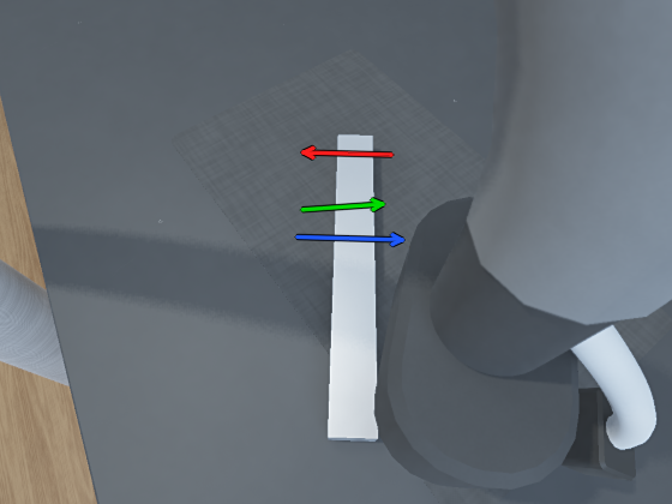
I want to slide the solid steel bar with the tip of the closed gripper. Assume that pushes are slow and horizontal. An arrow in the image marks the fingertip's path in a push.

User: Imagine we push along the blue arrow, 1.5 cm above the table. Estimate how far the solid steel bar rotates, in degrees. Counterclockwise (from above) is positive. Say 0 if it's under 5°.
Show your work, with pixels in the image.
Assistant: The push goes from (297, 236) to (401, 239).
In the image, it goes mostly right.
The center of mass is at (353, 264).
The push's line passes above the center of mass.
Pushing right, above the center of mass, turns it clockwise.
Answer: -26
